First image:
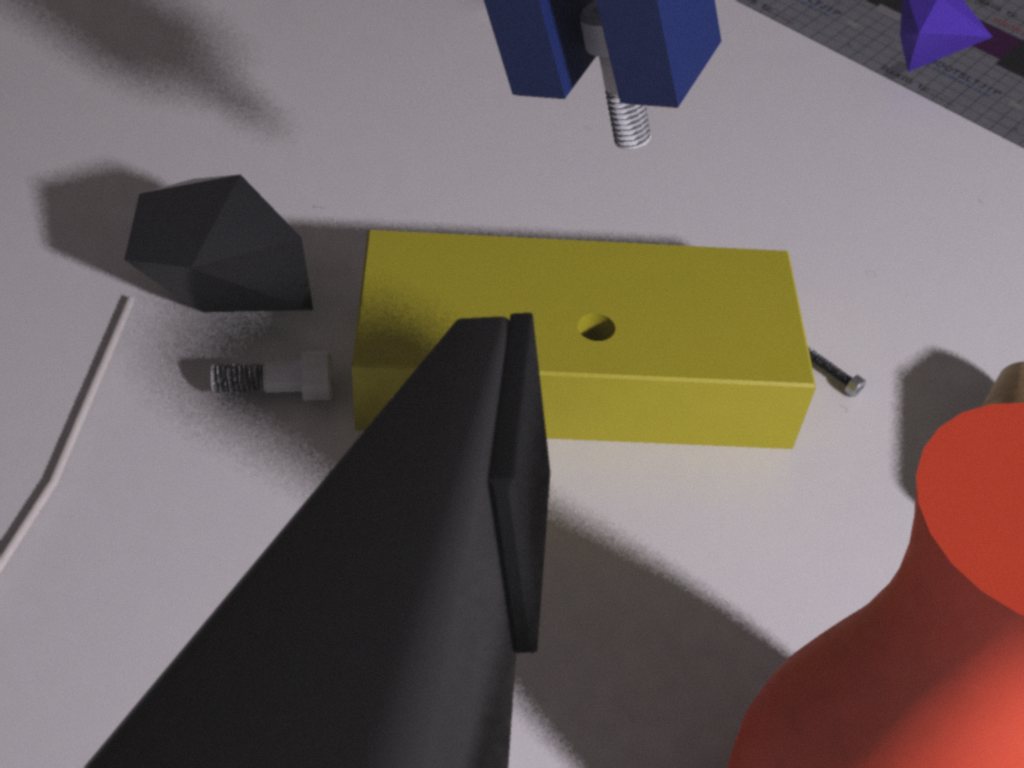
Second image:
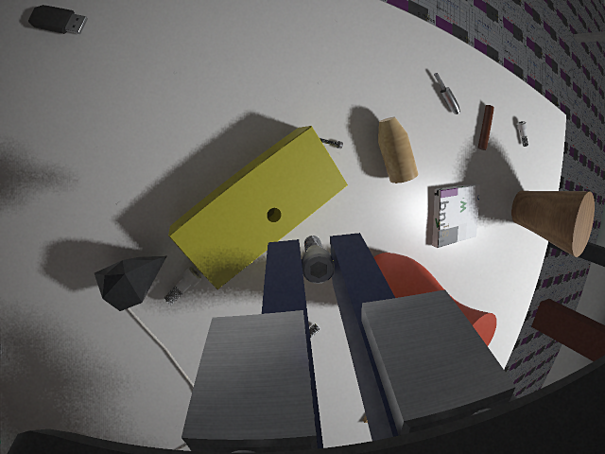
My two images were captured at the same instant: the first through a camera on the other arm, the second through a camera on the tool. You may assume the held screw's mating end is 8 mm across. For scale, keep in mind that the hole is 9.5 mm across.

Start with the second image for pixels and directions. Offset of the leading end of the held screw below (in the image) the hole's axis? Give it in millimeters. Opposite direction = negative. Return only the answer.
0.8
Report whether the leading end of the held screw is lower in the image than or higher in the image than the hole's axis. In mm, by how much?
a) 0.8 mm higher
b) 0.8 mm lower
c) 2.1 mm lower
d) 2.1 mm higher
b
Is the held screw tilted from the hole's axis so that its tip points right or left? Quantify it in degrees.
right, 18°
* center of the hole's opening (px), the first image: [596, 327]
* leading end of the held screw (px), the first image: [632, 140]
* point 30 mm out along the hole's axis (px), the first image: [611, 237]
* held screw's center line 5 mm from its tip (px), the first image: [629, 119]
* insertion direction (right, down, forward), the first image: [-0.06, 0.65, 0.76]
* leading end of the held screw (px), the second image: [312, 243]
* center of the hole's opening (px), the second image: [274, 215]
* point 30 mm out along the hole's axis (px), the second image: [289, 226]
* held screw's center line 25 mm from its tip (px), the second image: [317, 264]
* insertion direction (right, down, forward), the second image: [-0.36, -0.24, 0.90]
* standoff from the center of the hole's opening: 59.3 mm
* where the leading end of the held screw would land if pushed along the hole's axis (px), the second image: [276, 216]
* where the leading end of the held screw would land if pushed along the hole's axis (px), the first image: [600, 331]
